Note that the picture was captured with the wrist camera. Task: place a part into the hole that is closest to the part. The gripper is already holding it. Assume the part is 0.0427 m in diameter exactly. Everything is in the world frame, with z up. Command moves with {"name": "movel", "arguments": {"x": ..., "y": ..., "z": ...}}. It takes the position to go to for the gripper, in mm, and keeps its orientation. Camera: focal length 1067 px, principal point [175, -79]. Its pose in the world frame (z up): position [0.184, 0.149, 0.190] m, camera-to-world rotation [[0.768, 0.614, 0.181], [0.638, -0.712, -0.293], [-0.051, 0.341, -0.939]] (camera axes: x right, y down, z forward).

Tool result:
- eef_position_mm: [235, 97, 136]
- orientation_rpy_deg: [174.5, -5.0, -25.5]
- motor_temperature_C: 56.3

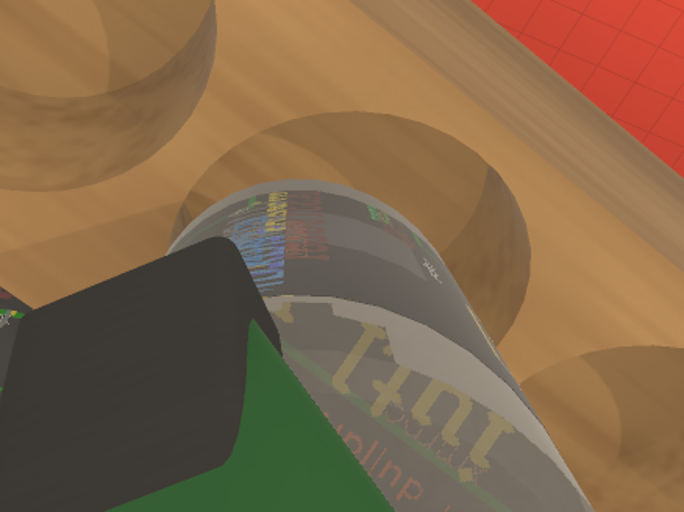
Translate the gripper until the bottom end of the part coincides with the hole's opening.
{"name": "movel", "arguments": {"x": 239, "y": 103, "z": 124}}
